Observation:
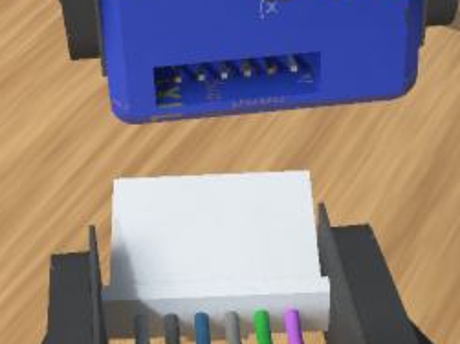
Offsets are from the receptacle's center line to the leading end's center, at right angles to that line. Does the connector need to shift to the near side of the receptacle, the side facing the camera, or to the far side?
far
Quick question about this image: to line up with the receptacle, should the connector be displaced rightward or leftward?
It should be displaced rightward.
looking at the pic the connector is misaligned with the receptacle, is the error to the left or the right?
to the left
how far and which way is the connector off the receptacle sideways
5.7 mm left
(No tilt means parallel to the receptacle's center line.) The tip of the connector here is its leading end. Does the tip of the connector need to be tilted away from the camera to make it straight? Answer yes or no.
yes
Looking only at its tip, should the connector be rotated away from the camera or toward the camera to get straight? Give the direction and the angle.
Away from the camera, 9°
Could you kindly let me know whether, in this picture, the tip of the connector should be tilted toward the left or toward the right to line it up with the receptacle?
The tip should be tilted toward the left.
